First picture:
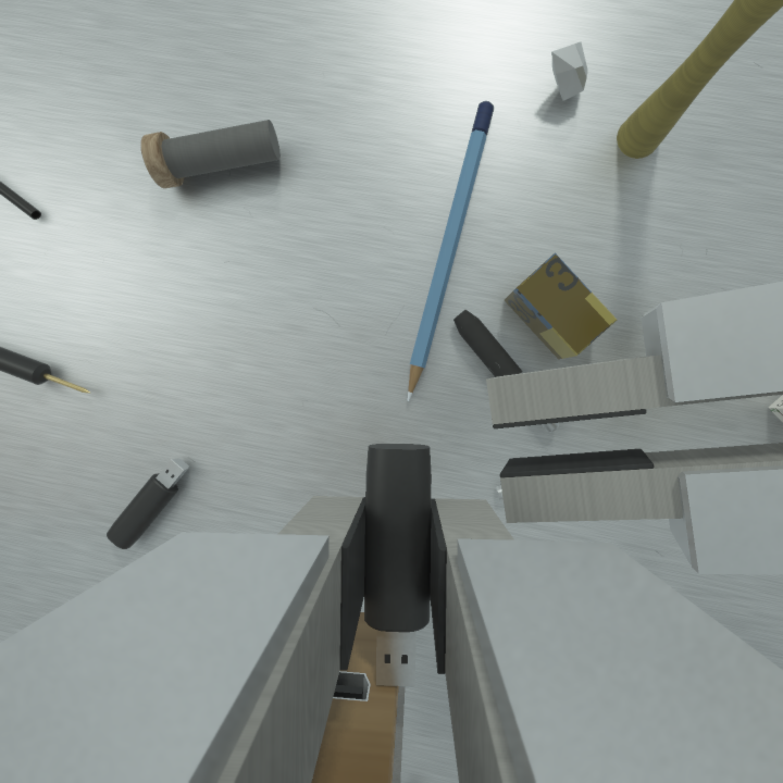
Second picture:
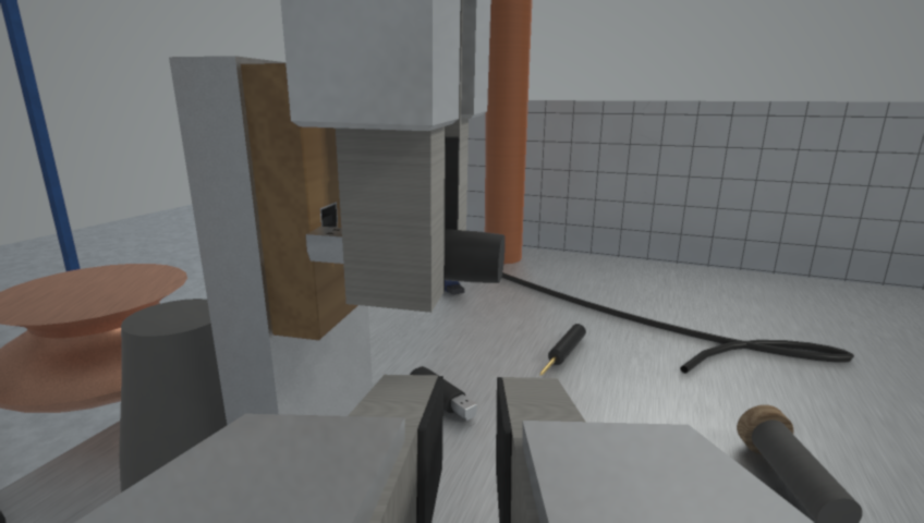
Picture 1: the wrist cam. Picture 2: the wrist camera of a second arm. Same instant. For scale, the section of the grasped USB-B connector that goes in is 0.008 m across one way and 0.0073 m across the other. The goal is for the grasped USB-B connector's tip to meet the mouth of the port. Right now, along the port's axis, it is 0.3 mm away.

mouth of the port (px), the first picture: [347, 685]
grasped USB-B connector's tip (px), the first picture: [396, 676]
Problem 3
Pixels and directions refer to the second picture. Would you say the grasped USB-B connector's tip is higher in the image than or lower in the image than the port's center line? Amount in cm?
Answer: lower, 0.64 cm
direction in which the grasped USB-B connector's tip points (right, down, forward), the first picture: [-0.01, 1.00, 0.00]
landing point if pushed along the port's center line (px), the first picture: [396, 677]
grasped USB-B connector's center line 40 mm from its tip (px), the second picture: [466, 256]
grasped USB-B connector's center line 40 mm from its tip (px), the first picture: [398, 486]
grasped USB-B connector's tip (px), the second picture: [313, 243]
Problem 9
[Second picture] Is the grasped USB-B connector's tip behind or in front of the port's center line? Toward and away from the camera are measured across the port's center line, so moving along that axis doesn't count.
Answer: in front
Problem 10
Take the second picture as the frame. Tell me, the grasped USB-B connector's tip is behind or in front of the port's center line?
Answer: in front
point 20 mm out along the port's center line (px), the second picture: [398, 225]
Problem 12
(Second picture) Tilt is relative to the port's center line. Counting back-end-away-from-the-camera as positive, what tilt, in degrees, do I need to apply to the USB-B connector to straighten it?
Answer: -2 degrees
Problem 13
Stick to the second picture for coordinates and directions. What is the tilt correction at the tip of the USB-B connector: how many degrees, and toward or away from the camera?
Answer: 2° away from the camera
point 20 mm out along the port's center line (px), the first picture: [351, 588]
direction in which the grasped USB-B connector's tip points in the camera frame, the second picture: [-0.98, -0.08, 0.18]
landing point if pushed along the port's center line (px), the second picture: [312, 243]
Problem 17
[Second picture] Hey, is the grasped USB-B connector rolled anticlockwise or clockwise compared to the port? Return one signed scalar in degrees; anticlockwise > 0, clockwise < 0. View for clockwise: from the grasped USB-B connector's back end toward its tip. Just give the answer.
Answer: 1
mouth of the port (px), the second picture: [329, 220]
